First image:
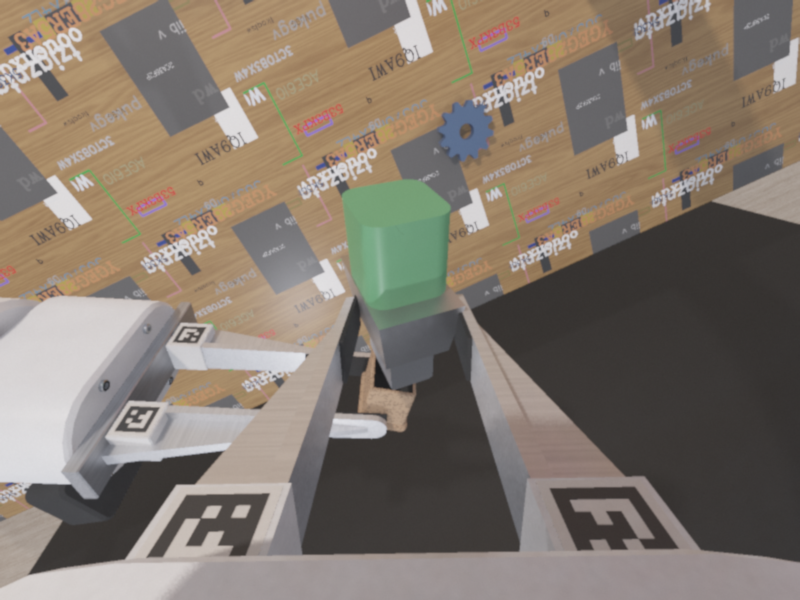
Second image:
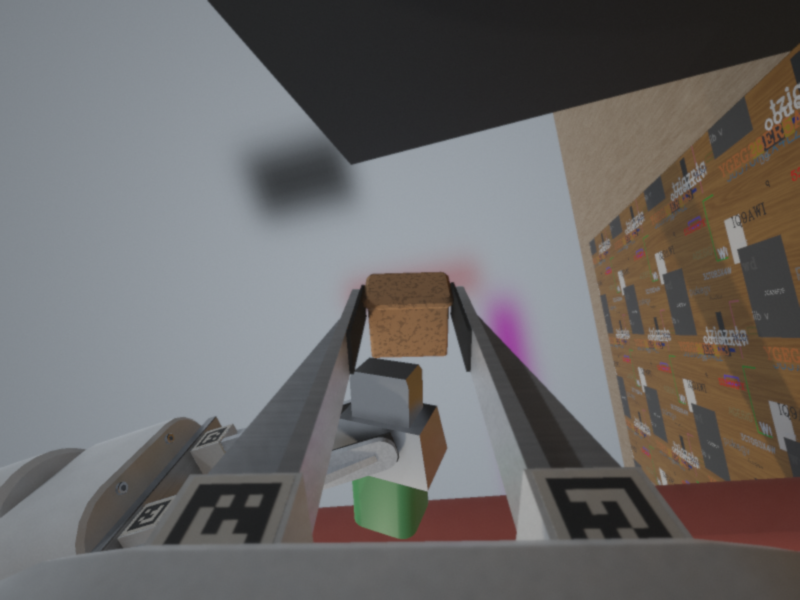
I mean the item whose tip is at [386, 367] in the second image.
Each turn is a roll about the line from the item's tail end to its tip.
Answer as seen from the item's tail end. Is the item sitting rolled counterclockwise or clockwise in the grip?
counterclockwise
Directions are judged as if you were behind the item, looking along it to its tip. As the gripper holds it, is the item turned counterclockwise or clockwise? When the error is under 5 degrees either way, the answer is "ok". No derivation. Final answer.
counterclockwise
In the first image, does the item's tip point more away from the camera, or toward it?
away
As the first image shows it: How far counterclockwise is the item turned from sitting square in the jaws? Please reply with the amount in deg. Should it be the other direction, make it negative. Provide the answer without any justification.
21
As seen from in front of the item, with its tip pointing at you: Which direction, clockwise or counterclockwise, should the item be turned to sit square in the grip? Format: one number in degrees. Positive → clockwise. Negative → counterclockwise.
-21
